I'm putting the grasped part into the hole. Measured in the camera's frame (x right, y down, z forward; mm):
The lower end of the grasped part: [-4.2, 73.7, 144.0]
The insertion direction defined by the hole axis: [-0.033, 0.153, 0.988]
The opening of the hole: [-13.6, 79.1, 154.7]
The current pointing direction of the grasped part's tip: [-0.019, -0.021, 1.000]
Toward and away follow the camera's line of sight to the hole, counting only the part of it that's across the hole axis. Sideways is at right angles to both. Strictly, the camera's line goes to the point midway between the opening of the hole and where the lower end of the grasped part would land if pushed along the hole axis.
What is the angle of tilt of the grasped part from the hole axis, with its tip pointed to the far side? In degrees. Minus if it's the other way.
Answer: -10

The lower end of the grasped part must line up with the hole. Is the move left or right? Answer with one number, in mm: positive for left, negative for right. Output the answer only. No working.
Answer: 8.8

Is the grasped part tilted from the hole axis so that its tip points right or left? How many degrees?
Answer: 0 degrees

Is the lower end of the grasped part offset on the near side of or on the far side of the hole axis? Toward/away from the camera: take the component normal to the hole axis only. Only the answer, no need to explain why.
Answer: near side
